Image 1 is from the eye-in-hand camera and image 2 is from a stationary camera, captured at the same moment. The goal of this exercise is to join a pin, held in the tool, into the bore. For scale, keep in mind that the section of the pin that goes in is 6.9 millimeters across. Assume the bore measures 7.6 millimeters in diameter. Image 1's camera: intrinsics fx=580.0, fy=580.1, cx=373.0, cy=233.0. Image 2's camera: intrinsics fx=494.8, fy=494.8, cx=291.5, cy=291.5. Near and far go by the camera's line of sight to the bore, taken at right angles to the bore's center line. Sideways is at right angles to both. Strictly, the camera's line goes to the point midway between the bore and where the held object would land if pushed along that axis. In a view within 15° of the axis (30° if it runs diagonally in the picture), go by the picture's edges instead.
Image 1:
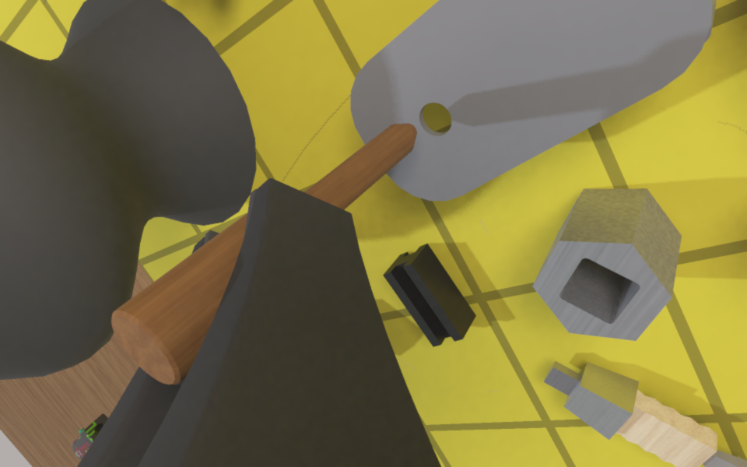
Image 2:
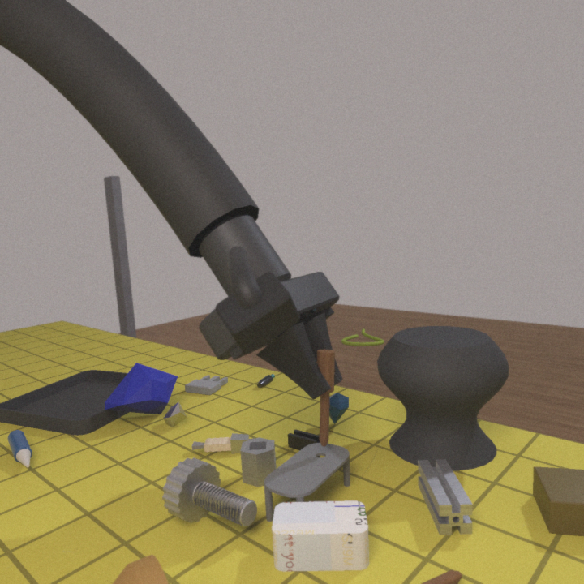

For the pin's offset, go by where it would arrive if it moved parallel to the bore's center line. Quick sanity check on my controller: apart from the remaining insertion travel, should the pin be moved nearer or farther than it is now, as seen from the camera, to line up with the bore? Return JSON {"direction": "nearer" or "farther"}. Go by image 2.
{"direction": "nearer"}
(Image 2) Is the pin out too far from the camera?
Yes
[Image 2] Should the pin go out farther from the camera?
No
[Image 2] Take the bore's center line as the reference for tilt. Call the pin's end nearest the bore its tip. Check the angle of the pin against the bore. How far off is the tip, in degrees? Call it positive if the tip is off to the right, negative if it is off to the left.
-4°
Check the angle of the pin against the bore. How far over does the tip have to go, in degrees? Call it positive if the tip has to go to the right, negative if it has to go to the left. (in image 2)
+4°
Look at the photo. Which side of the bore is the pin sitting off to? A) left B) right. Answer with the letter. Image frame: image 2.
B
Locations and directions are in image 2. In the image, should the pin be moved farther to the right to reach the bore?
No
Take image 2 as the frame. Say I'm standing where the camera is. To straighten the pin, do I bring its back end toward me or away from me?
Toward
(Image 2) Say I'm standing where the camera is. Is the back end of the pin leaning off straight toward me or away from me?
Away
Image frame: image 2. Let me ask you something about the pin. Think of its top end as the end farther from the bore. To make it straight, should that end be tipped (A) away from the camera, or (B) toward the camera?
B
